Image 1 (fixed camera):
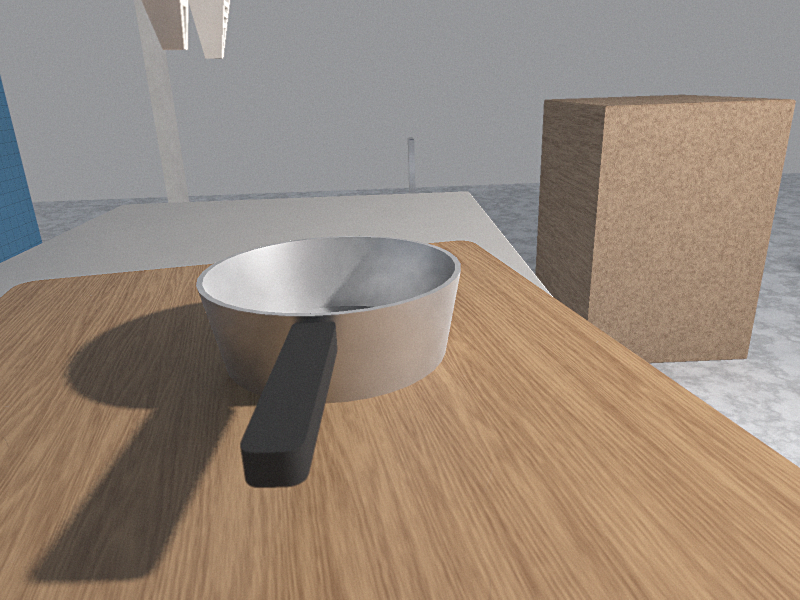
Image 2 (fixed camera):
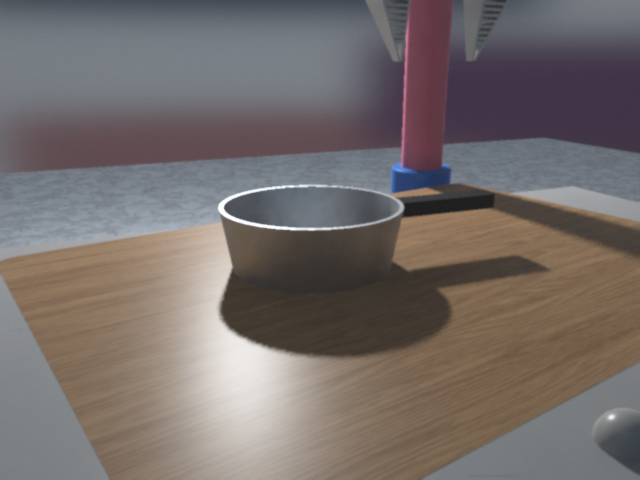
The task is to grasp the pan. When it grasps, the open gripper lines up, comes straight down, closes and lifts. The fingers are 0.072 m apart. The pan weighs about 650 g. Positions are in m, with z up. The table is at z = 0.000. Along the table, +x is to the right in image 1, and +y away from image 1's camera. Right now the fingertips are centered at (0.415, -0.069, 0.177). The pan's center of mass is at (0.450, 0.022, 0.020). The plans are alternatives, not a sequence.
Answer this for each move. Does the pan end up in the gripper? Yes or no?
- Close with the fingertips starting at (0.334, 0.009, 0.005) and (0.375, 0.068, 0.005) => No
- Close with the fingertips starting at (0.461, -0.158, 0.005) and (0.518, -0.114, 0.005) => No
